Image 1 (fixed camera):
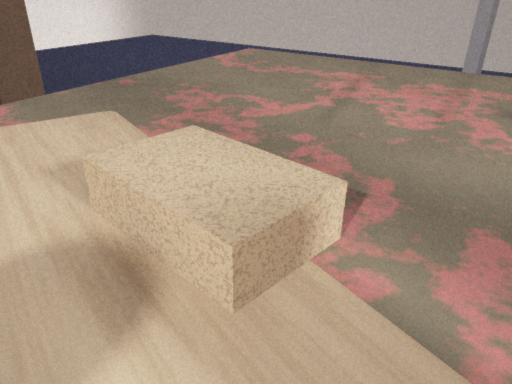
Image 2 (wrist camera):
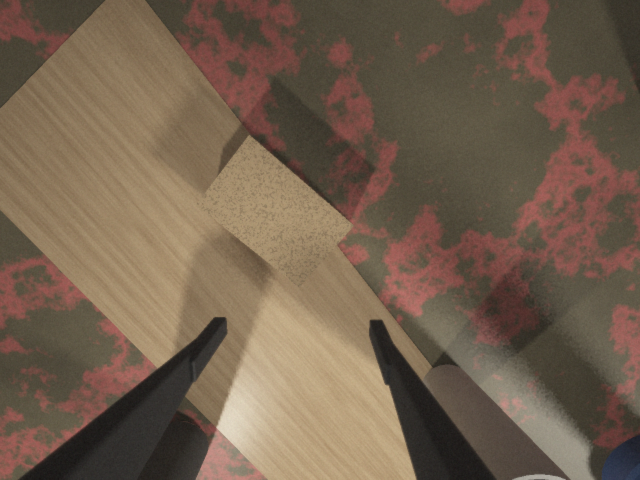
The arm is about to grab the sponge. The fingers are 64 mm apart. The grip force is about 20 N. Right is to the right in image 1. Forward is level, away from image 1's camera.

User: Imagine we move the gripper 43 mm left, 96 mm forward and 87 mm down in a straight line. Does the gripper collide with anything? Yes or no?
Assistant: No
